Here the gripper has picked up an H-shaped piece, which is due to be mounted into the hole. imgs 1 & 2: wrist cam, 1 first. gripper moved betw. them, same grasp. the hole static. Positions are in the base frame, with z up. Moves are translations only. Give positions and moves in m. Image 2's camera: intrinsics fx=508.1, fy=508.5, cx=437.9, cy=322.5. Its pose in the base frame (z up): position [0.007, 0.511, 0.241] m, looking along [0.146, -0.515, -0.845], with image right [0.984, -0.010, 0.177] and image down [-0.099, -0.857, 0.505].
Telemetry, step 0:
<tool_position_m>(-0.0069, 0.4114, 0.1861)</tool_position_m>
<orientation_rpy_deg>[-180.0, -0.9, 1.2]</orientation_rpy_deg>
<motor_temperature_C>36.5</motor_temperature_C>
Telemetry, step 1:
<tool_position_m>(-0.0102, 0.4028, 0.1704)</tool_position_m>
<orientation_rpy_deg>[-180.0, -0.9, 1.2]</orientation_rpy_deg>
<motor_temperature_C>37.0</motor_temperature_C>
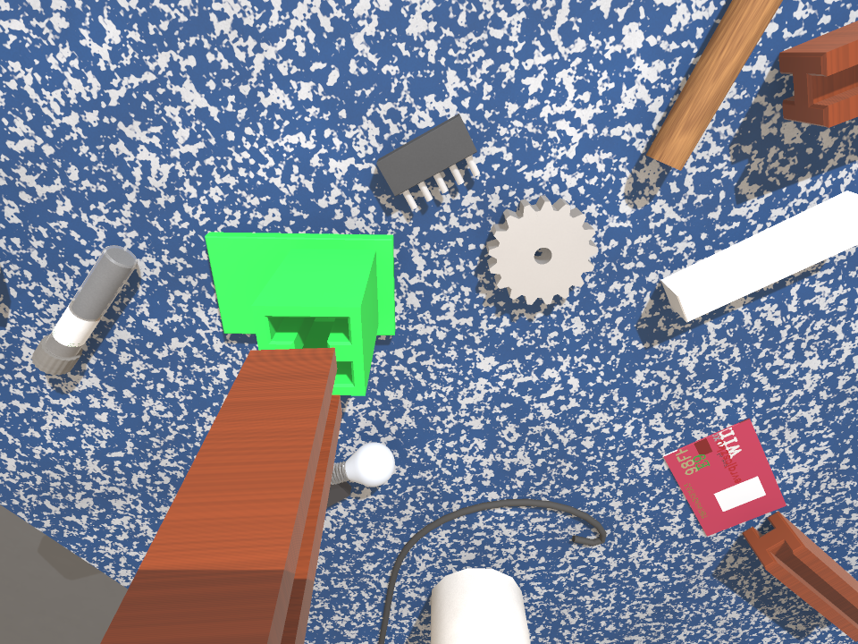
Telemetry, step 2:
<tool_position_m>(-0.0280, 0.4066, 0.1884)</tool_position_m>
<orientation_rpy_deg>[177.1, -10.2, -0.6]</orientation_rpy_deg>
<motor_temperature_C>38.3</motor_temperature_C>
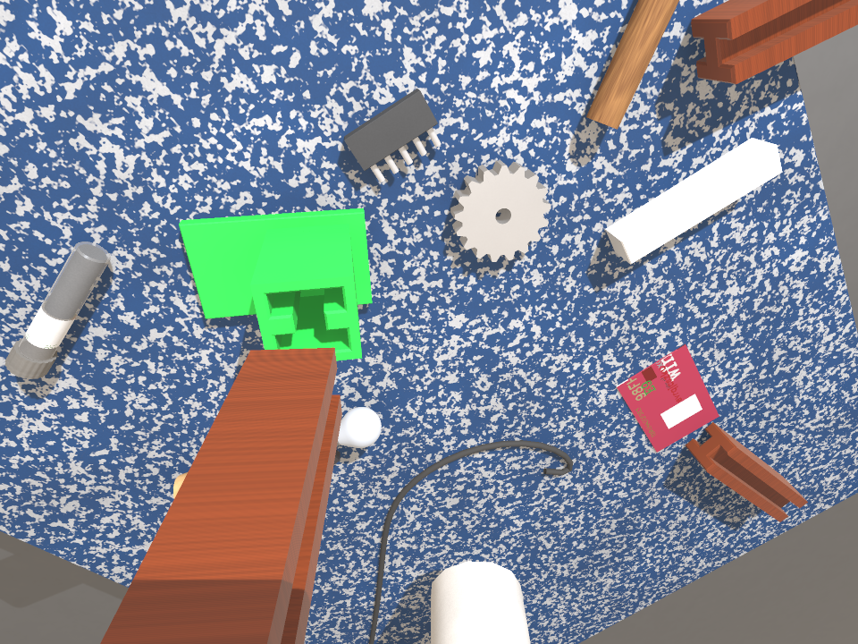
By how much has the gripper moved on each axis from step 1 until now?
(-0.0178, 0.0038, 0.0180)
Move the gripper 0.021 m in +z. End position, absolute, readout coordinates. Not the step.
(-0.0280, 0.4066, 0.2094)
